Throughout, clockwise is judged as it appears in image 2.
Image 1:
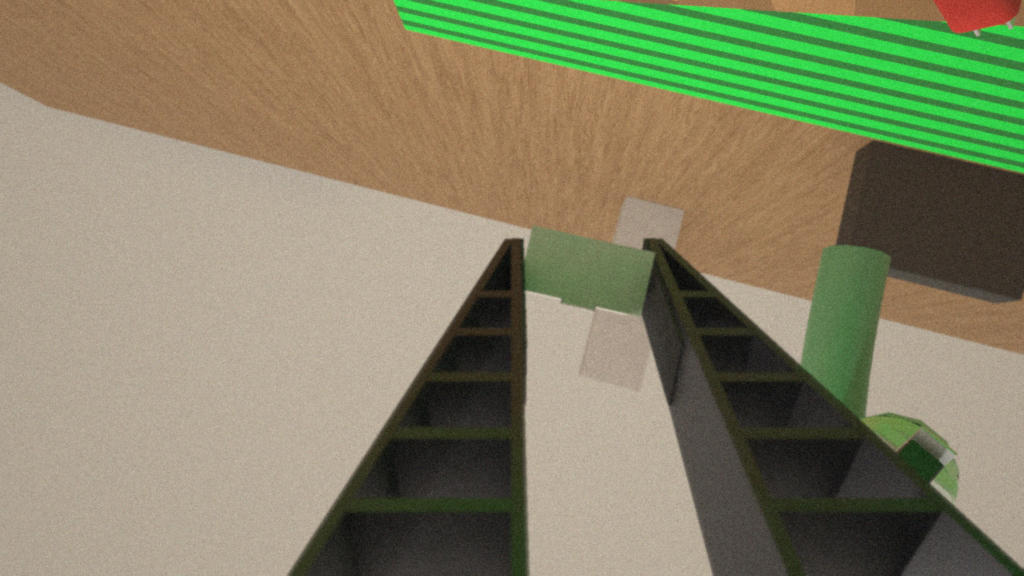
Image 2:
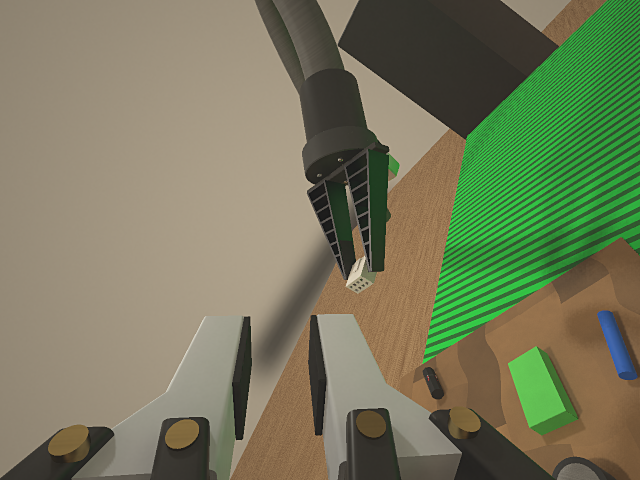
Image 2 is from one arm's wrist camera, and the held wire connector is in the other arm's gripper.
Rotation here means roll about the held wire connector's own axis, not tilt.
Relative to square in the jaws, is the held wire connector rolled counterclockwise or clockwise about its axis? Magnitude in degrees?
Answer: 13° counterclockwise
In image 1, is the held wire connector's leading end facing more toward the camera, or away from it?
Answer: away
